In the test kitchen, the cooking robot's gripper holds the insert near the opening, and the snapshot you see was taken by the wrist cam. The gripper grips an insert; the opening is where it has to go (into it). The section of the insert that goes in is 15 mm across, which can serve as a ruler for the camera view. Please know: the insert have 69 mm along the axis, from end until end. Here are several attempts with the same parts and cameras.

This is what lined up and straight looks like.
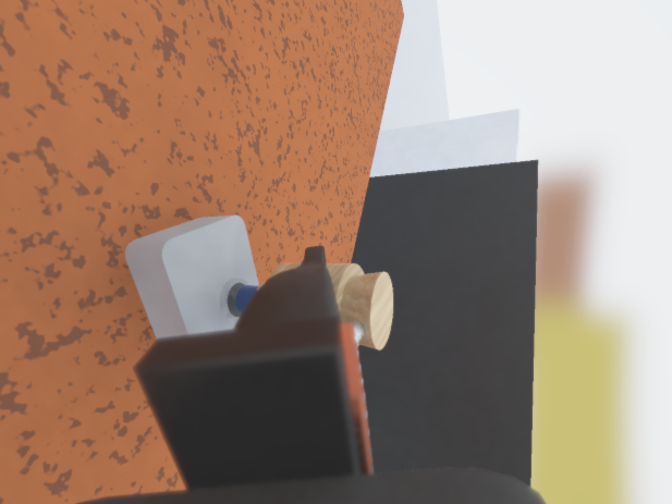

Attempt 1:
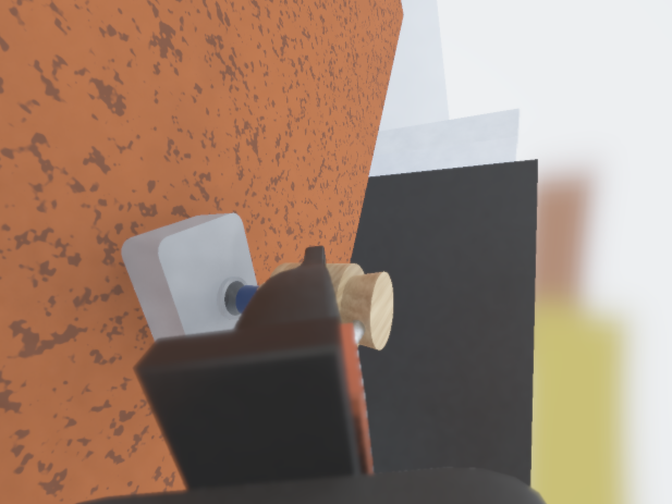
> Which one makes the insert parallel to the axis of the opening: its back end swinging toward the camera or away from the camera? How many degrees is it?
0°

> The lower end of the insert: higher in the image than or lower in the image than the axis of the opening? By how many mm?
0.7 mm lower

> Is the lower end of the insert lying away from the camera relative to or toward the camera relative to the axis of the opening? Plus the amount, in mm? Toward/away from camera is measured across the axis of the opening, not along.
1.5 mm away

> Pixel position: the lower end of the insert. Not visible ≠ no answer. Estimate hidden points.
[245, 300]

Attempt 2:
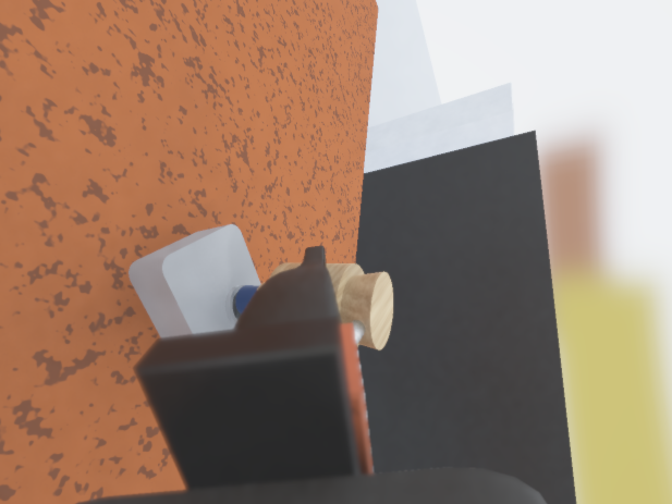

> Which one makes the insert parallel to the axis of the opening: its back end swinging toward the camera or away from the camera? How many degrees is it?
2° toward

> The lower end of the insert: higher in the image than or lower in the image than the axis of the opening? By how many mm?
2.9 mm higher

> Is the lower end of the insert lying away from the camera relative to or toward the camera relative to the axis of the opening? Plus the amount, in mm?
3.4 mm toward

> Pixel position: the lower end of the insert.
[245, 300]

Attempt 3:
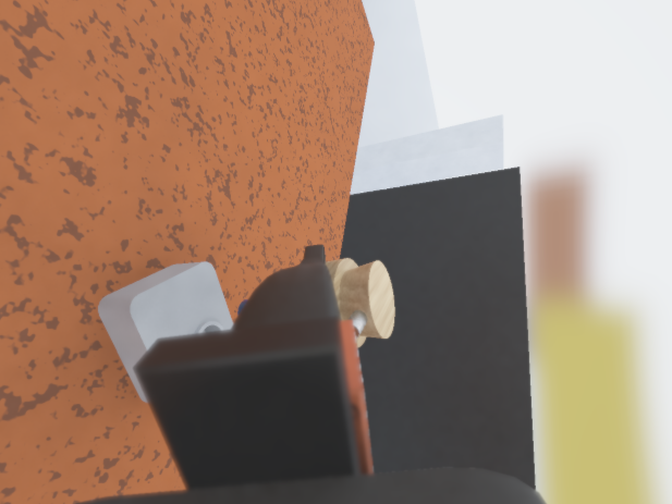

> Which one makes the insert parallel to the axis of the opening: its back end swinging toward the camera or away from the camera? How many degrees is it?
1° away

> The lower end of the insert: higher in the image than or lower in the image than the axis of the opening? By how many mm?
14.1 mm higher

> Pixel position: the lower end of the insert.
[247, 314]

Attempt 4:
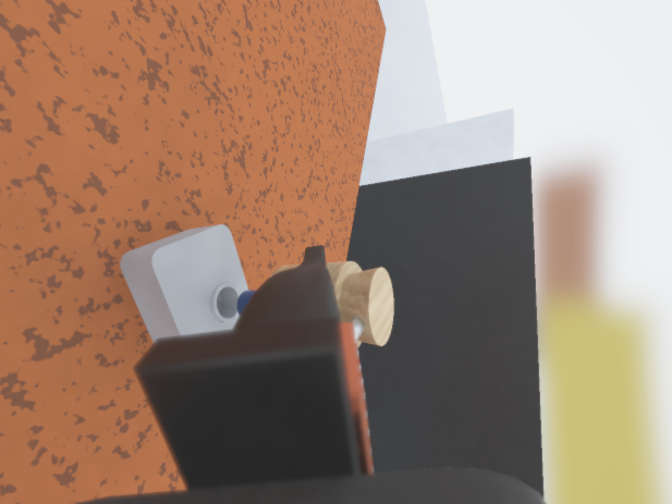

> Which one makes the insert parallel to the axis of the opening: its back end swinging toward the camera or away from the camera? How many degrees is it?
0°

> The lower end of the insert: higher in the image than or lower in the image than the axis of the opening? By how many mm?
1.5 mm lower

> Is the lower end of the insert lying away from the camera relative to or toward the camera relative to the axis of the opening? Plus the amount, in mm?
5.9 mm toward

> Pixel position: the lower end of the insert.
[246, 305]

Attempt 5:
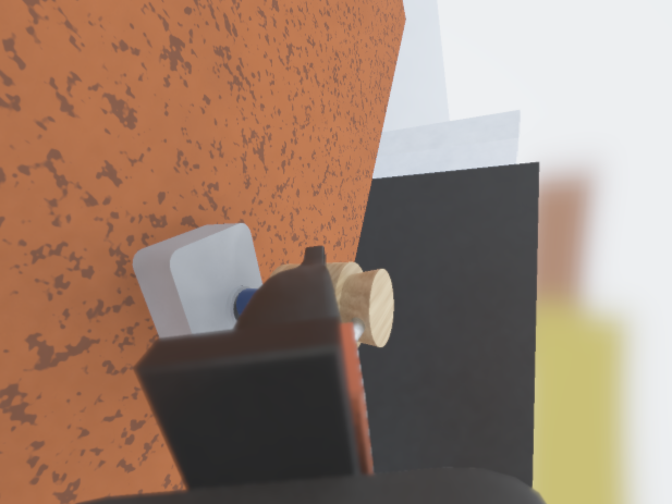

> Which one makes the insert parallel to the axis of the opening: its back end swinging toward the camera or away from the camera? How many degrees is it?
1° away

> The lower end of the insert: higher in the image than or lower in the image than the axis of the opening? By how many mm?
1.9 mm higher

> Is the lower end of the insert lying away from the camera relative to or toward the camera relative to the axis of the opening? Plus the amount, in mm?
1.2 mm toward

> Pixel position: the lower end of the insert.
[246, 303]
